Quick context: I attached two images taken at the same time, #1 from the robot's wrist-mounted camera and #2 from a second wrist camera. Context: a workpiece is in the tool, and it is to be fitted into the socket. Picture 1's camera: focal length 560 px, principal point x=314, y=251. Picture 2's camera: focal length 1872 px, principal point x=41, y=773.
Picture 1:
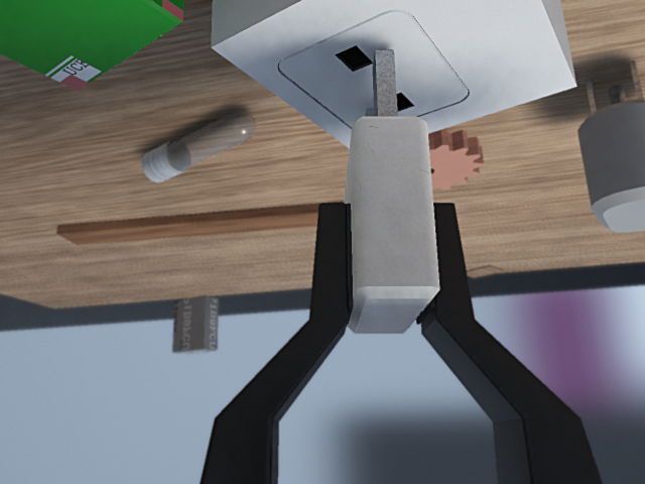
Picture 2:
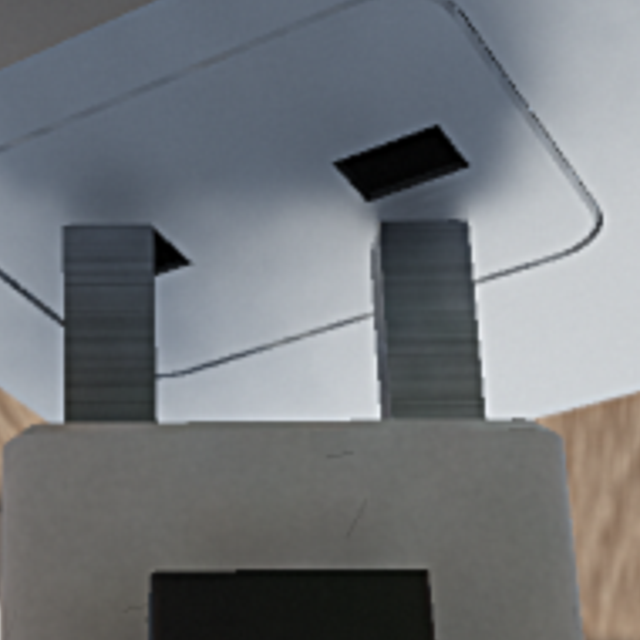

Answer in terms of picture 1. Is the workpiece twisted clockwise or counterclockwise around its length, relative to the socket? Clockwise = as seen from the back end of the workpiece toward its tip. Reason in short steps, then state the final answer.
Across its tip, its midline runs from x=369, y=88 to x=385, y=88
Matched to the socket, that would run from x=370, y=91 to x=385, y=85
So it's rolled about 34° clockwise
So: clockwise
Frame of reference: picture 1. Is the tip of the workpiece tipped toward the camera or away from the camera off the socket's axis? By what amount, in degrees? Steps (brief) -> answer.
If it were straight, the workpiece would be seen about 57° from end-on
It's seen about 55° from end-on
Its back end leans 57 - 55 = 2° toward the camera, so its tip points away from the camera
So: 2 degrees away
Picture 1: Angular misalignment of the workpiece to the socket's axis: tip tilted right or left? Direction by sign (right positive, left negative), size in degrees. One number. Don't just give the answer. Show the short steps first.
Tip at x=377, y=88
50 mm back along its center line: x=386, y=293
If it were straight, that would be at x=391, y=295
The difference has a component of 5.0 px left
At about 4.84 px/mm, that's 5.0 / 4.84 = 1.0 mm
Its back end leans asin(1.0 / 50) = 1° that way, so its tip points right
So: 1
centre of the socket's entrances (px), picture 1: x=377, y=82
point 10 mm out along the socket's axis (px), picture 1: x=380, y=119
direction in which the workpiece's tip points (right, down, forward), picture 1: [0.00, -0.94, 0.33]
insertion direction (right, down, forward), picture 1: [-0.03, -0.96, 0.29]
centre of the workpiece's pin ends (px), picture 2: x=262, y=234
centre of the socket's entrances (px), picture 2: x=259, y=215
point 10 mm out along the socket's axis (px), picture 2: x=258, y=339
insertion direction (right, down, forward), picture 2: [0.04, -0.95, 0.30]
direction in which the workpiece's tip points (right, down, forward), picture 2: [0.00, -0.94, 0.33]
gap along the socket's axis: 1.7 mm
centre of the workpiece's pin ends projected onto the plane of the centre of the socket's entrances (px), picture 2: x=262, y=213
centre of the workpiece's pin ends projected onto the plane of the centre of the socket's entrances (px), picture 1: x=377, y=81
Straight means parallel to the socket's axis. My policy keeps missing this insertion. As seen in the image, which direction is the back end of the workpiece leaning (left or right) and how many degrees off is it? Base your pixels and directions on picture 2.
Right, 2 degrees
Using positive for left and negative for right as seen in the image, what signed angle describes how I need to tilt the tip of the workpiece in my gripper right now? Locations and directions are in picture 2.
-2°
